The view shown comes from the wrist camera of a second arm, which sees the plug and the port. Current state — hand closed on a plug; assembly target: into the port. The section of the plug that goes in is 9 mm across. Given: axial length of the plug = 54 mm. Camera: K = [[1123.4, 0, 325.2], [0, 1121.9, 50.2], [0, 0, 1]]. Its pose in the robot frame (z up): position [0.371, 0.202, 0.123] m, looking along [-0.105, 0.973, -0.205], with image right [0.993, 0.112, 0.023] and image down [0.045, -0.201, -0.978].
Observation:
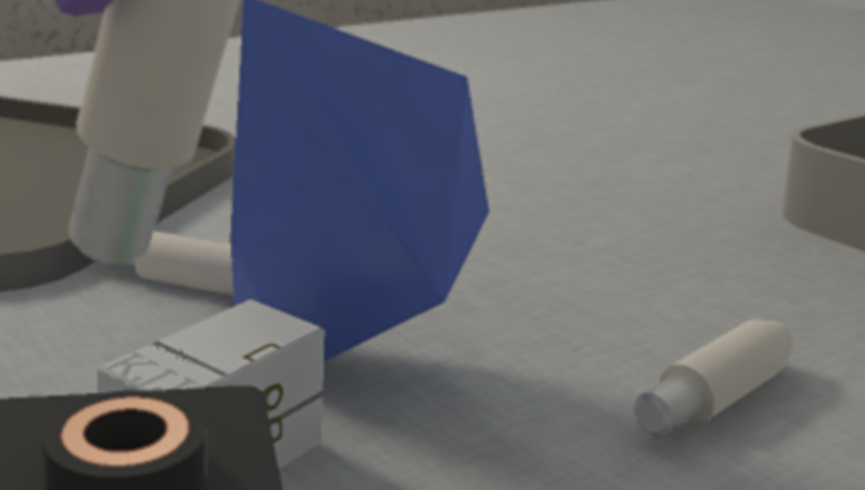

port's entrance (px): (125, 430)
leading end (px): (106, 246)
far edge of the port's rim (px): (125, 408)
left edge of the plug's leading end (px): (78, 242)
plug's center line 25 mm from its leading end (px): (161, 43)
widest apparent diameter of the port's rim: 86 px
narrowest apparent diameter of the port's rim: 45 px
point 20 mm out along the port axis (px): (123, 265)
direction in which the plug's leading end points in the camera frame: [-0.29, 0.89, 0.36]
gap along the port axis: 22.4 mm
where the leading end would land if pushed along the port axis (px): (110, 432)

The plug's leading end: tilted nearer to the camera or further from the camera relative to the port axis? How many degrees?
further, 13°

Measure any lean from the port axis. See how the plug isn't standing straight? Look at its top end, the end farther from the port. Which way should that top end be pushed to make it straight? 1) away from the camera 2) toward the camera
1

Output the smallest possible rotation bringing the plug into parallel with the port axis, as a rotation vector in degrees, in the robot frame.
[-8, -17, 0]

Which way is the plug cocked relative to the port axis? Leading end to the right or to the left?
left

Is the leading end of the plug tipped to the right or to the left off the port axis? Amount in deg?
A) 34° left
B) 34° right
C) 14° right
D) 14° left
D

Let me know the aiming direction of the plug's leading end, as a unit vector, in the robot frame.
[-0.29, 0.14, -0.95]

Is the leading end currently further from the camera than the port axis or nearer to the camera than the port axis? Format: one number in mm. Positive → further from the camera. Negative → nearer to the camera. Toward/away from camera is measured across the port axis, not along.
-0.2

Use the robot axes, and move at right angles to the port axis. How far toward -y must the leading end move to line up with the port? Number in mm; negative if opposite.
-0.7

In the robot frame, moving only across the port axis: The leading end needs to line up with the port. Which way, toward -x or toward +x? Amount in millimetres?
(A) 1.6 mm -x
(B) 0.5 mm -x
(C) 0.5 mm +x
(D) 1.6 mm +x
D

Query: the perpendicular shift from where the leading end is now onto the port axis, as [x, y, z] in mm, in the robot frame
[1.6, 0.7, 0.0]
